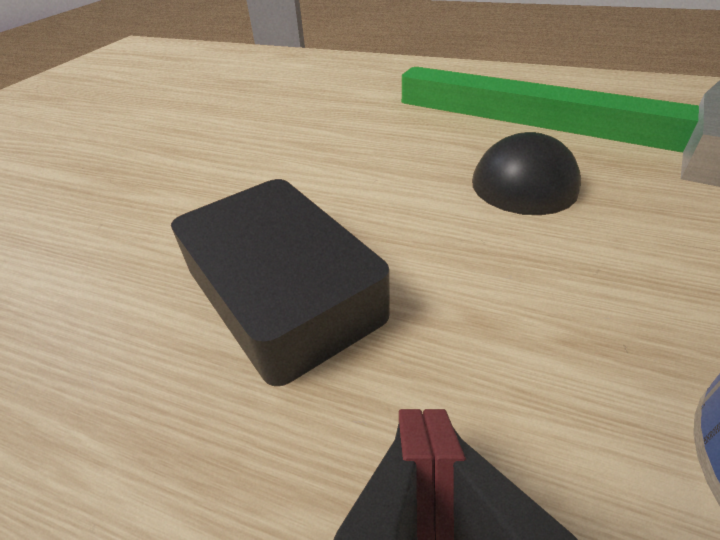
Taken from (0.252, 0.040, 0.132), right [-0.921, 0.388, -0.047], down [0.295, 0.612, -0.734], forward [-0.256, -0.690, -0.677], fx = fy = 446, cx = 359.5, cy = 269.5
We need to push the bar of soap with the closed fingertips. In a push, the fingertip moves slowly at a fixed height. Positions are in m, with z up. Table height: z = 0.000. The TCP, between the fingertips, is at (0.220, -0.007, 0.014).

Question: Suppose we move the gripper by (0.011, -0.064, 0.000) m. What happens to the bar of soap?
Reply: It slides along with almost no turn.

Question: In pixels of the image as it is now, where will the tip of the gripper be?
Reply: (309, 305)

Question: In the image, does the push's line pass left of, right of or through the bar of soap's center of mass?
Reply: Through it

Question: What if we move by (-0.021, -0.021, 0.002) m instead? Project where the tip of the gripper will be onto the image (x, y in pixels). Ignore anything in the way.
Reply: (448, 358)

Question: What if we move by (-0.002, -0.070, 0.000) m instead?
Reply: (338, 283)

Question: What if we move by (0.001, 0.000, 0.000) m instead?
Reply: (420, 450)
